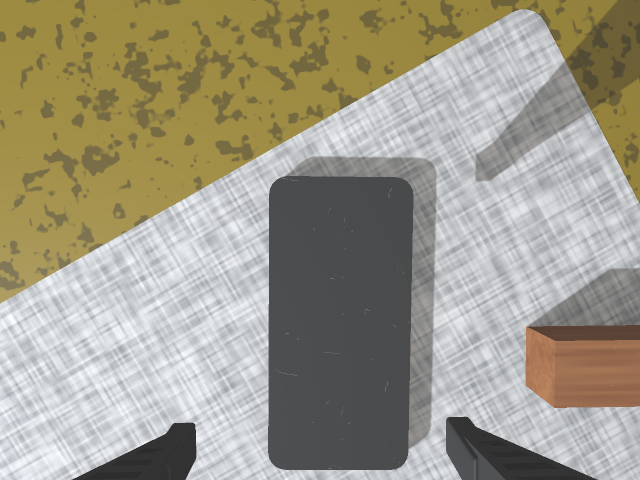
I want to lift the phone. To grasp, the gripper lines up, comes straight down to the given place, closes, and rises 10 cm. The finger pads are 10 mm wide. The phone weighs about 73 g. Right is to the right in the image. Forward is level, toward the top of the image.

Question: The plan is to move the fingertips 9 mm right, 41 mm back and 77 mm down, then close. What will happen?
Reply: It's held firmly, and lifts cleanly.

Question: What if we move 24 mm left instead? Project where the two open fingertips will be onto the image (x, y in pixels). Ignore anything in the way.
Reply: (121, 441) and (371, 435)

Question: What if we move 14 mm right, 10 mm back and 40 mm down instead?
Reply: (258, 413) and (448, 409)

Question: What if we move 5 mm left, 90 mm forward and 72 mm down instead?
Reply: (226, 182) and (391, 180)

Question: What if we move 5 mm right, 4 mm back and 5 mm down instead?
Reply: (215, 443) and (454, 438)
